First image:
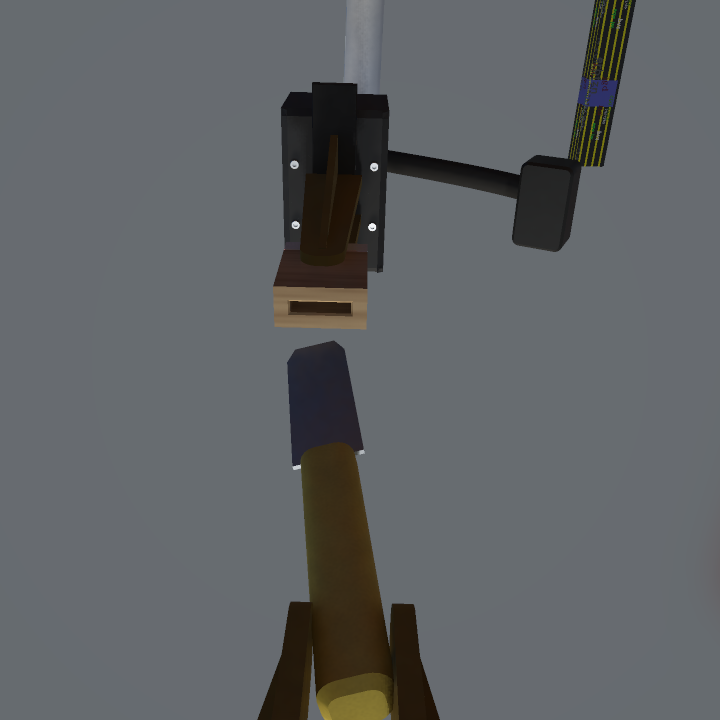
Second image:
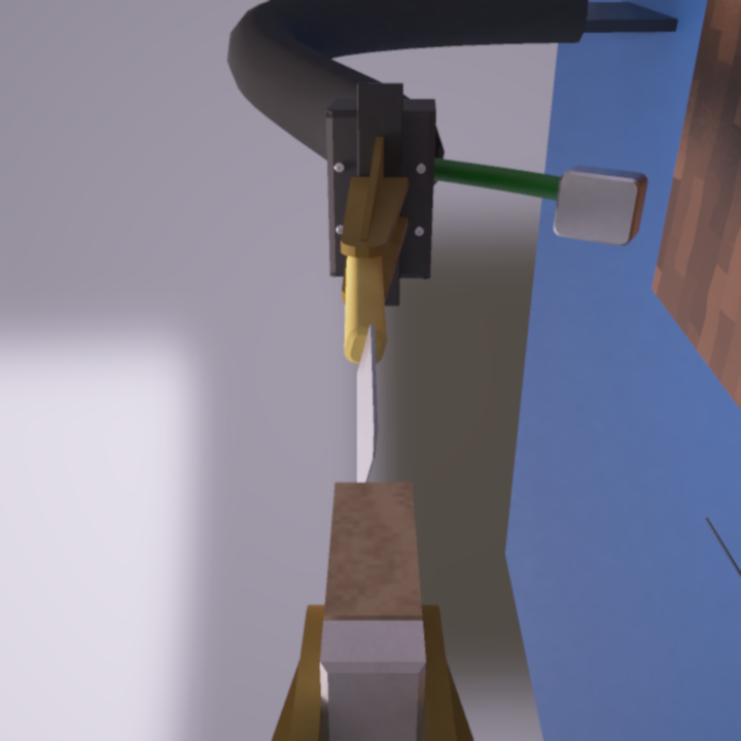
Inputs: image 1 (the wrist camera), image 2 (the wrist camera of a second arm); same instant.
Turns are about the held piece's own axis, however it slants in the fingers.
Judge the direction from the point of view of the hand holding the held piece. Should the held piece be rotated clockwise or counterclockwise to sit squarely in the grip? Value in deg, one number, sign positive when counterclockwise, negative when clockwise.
-13

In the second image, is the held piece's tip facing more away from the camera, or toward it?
toward

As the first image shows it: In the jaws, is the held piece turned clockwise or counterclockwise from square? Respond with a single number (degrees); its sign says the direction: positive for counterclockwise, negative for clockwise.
13

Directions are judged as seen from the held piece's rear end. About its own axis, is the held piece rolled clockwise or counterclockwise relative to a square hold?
counterclockwise

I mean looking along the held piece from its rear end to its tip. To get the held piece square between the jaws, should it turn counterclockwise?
no
